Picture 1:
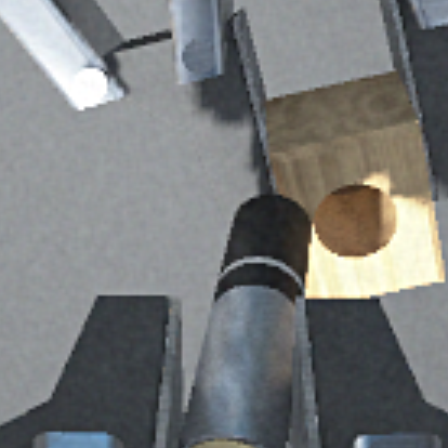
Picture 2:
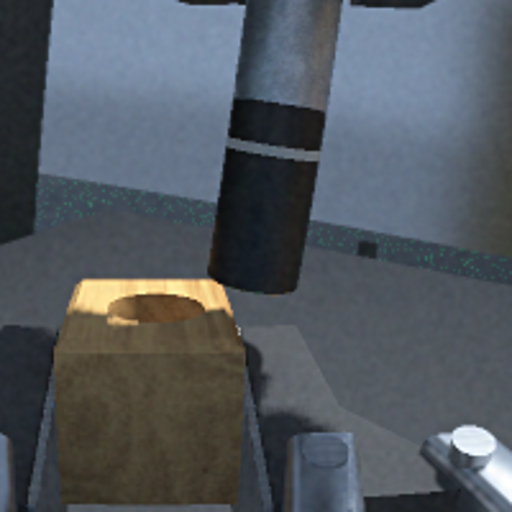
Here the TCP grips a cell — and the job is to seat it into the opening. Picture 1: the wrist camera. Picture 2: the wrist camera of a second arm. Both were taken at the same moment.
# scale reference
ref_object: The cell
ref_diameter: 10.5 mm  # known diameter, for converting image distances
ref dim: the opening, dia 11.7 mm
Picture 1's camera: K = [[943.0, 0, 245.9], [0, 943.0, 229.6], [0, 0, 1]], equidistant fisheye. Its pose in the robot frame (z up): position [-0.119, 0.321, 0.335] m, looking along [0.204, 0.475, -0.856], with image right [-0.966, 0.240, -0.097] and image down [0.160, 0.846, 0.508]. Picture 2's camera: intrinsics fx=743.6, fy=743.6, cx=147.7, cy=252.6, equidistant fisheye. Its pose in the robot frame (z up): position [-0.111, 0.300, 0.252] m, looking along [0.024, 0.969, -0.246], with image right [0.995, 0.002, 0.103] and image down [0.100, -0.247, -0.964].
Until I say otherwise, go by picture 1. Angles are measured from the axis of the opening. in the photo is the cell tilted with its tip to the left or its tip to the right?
right
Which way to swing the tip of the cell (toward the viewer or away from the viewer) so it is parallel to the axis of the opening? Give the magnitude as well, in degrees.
1° away
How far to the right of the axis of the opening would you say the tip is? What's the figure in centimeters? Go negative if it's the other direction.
-1.12
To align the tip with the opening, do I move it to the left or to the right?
Right
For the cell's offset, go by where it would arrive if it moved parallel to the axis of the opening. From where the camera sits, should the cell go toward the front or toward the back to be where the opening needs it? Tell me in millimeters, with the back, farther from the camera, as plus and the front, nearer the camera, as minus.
+3.5 mm
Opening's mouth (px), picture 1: (356, 221)
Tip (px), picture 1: (272, 226)
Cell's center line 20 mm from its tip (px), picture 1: (255, 320)
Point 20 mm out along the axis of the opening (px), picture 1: (374, 305)
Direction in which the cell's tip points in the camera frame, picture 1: [0.12, -0.53, 0.84]
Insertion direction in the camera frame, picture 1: [-0.01, -0.50, 0.86]
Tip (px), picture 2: (251, 282)
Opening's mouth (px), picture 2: (155, 307)
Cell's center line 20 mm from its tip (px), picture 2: (279, 107)
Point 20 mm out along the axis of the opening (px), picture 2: (156, 140)
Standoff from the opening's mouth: 0.43 cm
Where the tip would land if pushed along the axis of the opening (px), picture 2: (250, 318)
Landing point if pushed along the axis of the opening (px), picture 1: (271, 210)
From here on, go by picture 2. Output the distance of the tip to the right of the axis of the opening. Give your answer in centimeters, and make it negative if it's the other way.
+1.12
